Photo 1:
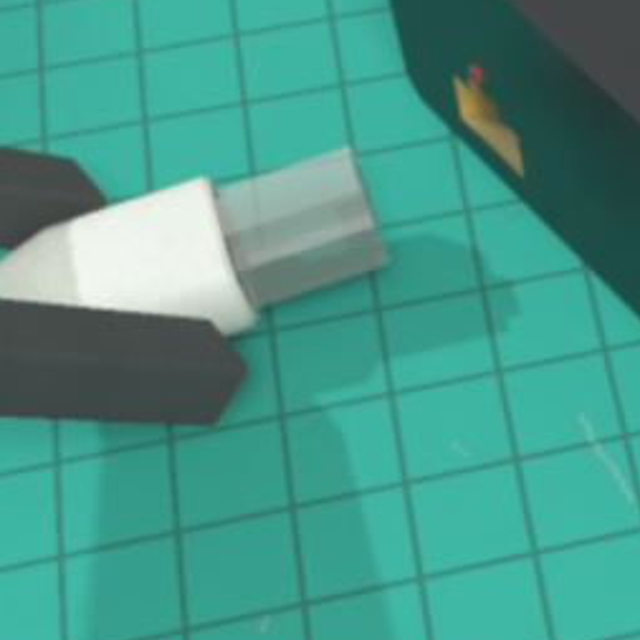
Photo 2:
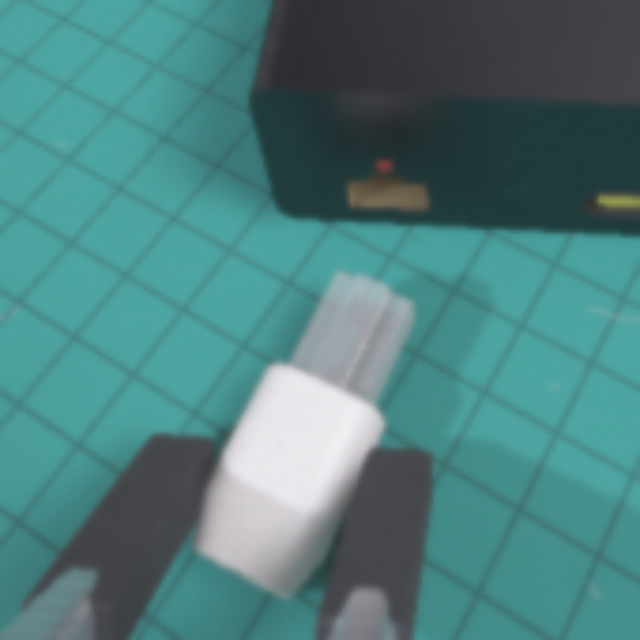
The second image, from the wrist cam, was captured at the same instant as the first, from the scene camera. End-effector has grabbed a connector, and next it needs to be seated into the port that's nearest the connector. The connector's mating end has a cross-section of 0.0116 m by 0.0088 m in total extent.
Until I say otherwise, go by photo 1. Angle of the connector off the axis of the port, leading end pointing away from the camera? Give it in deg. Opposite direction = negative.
-17
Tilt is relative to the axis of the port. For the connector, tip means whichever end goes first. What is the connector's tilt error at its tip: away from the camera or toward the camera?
The tip is off by 17° toward the camera.
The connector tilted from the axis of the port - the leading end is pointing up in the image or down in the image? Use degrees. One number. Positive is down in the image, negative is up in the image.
12
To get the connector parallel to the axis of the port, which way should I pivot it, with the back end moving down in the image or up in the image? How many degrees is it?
down, 12 degrees
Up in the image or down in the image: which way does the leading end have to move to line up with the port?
up
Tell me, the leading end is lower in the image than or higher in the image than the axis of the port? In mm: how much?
lower, 1 mm
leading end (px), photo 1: (371, 203)
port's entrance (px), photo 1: (488, 126)
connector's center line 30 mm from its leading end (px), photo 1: (94, 296)
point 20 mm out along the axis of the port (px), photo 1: (332, 219)
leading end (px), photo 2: (377, 293)
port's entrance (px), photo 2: (387, 195)
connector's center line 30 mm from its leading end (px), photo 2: (274, 504)
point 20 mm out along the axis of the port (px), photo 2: (373, 321)
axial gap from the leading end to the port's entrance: 15 mm
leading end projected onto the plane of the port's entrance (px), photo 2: (388, 199)
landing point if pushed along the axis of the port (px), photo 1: (490, 133)
